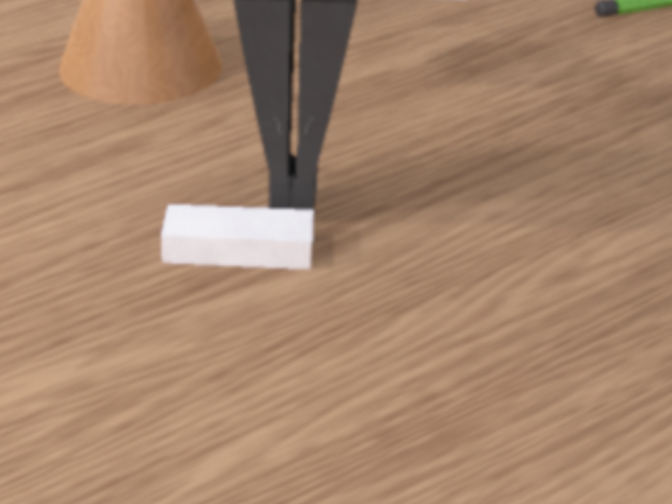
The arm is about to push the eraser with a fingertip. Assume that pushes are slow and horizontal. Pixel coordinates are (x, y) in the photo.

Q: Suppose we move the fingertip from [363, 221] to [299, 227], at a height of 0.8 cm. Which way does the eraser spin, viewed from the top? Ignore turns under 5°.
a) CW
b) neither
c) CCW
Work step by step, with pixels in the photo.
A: In the photo, it goes mostly left.
The center of mass is at [238, 236].
The push's line passes through the center of mass.
Pushing left, through the center of mass, slides it with almost no turn.
Answer: b
